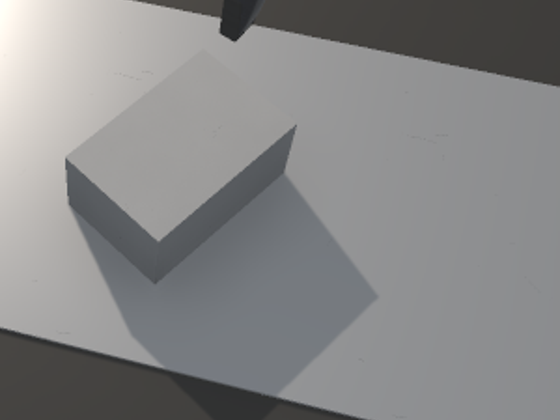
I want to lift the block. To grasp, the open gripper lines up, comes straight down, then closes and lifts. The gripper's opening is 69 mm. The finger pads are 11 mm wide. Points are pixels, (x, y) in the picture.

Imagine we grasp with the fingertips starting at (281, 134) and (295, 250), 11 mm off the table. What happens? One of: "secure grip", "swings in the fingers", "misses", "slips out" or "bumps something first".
slips out
